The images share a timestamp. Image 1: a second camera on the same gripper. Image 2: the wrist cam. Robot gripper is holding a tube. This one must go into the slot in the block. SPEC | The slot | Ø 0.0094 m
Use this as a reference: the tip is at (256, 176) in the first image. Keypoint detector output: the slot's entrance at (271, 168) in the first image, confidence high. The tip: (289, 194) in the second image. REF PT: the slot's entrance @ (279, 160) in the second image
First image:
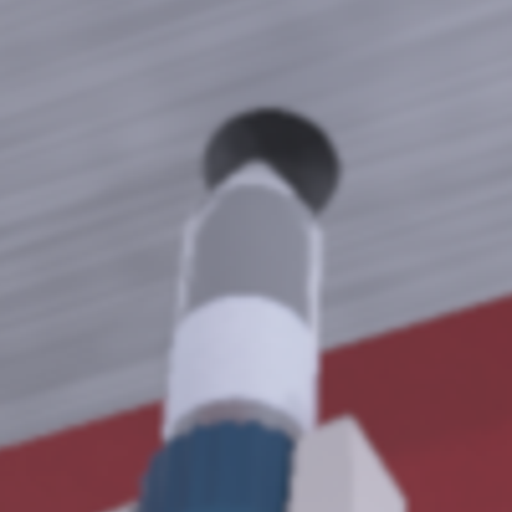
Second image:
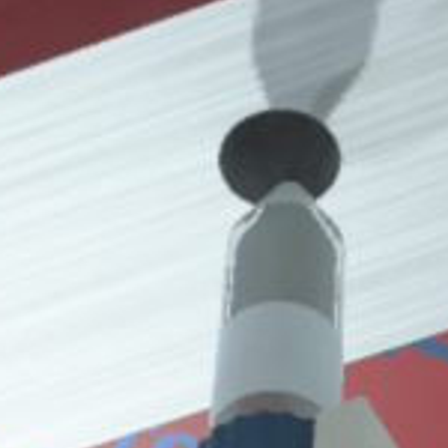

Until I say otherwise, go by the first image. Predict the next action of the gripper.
Tilt the tube's tail end 3 degrees left and 2 degrees towards the camera, pivoting on its tip. Shift the tube 1 mm right and 1 mm away from the camera. Then guide it straight in.

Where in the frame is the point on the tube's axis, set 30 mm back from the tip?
(238, 447)

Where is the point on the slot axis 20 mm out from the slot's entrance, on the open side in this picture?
(247, 327)

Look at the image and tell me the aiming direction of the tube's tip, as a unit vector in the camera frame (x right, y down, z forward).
[0.01, -0.54, 0.84]

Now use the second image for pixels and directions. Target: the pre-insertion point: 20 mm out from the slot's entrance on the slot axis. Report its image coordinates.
(280, 319)

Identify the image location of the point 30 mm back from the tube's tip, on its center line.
(274, 435)

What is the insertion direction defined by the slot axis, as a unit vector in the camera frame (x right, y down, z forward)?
[-0.03, -0.57, 0.82]

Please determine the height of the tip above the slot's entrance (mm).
3 mm

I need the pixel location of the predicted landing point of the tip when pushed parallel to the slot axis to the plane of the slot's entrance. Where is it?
(289, 171)

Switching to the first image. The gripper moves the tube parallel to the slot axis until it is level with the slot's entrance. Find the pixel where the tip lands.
(260, 154)
